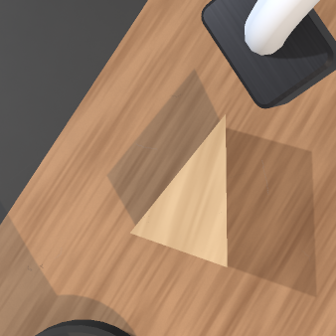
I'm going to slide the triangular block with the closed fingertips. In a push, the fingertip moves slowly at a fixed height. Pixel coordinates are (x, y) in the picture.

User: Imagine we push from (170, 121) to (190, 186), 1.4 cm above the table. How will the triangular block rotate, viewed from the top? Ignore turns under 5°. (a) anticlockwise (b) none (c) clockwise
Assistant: c
